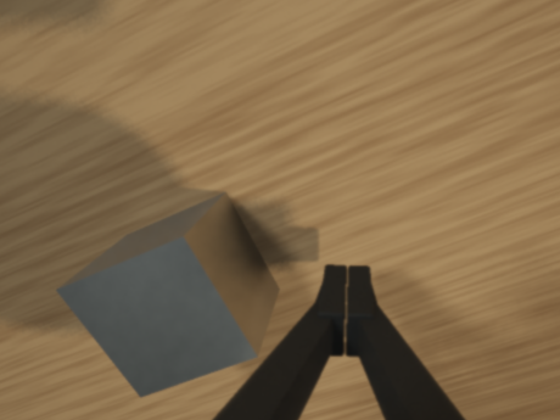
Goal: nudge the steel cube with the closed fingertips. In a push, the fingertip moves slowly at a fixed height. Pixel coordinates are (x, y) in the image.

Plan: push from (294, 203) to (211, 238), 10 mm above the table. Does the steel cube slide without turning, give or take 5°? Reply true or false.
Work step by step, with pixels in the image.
In the image, it goes mostly left.
The center of mass is at (185, 289). Projected to the push's height, it's at (196, 274).
The push's line passes above the center of mass.
Pushing left, above the center of mass, turns it counterclockwise.
Answer: false
